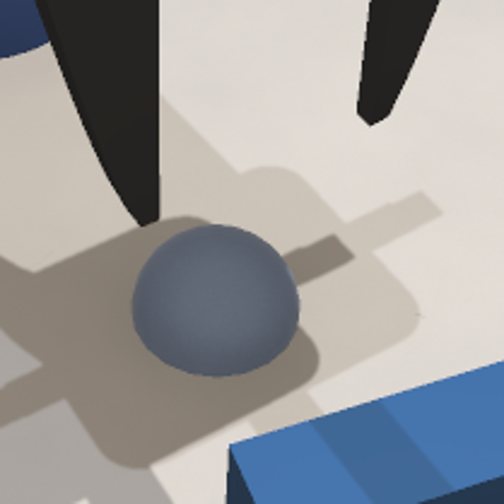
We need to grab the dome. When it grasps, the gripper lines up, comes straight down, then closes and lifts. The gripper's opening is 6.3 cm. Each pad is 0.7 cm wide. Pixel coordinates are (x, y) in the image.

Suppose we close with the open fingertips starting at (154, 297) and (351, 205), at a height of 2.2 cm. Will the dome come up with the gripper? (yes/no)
no
